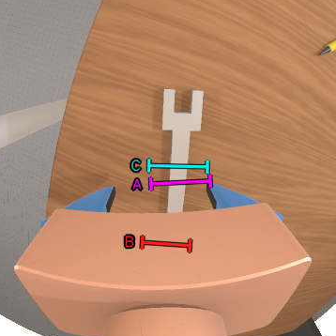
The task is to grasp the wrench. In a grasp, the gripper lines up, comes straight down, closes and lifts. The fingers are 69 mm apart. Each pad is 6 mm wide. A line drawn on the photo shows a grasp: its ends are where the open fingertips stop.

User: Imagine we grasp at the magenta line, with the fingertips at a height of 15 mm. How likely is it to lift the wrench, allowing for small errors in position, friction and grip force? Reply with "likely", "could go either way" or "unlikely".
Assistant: unlikely
